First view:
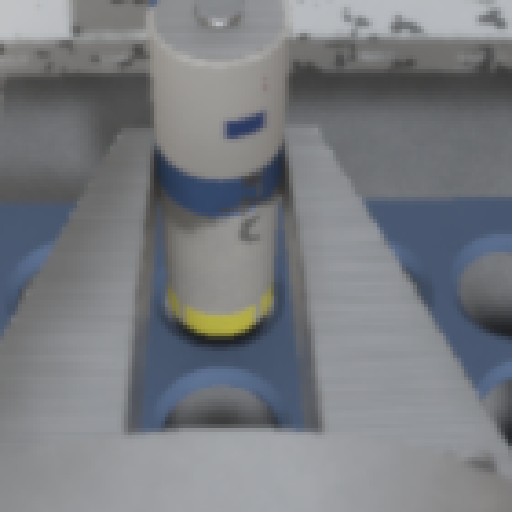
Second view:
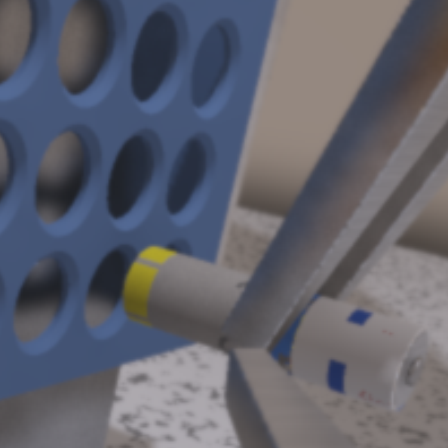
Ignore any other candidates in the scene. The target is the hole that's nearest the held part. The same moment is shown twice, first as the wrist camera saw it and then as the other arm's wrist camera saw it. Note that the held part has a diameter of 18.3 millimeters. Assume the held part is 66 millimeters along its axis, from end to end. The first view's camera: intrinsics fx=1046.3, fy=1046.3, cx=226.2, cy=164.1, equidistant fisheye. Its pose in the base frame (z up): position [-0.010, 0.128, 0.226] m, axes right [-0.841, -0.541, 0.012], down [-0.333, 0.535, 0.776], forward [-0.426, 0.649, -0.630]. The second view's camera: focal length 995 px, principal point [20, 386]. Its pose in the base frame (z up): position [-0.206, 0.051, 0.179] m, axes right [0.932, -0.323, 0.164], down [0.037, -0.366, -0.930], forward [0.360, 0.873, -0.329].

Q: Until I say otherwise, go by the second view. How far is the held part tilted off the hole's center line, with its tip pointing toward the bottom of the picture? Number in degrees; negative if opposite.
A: 0
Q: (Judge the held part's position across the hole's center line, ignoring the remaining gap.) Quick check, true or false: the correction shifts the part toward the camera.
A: False
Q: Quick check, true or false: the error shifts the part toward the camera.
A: True
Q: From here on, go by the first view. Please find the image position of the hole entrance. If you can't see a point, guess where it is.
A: [219, 292]
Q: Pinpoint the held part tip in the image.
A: [219, 290]
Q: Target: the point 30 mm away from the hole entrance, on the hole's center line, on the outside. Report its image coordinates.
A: [218, 192]
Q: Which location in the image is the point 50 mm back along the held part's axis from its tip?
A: [219, 94]
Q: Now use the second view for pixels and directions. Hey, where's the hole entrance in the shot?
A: [113, 292]
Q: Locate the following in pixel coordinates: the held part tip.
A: [143, 283]
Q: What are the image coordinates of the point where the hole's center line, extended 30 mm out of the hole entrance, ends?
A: [222, 328]
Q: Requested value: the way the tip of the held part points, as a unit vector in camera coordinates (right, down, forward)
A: [-0.77, -0.33, 0.54]
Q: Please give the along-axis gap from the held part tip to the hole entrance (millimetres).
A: 7.6 mm
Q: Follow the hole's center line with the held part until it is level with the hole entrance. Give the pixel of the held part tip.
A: [117, 275]
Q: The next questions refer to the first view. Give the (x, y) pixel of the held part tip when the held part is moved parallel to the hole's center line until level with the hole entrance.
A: [220, 313]
